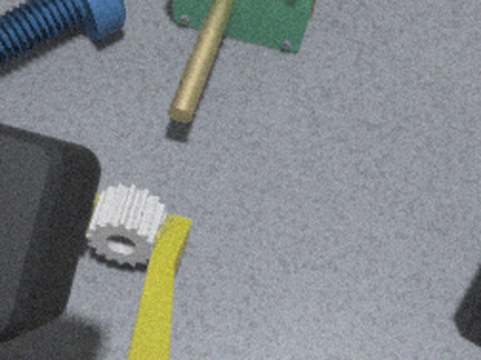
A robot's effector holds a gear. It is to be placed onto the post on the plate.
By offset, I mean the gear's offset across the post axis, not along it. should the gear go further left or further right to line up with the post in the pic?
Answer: further right
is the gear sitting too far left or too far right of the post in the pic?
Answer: too far left
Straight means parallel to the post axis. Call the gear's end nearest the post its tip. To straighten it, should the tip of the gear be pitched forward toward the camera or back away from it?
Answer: The tip should be pitched forward toward the camera.
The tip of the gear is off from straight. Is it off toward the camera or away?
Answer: away
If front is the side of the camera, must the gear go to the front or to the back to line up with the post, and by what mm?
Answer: To the front, 6.2 mm.
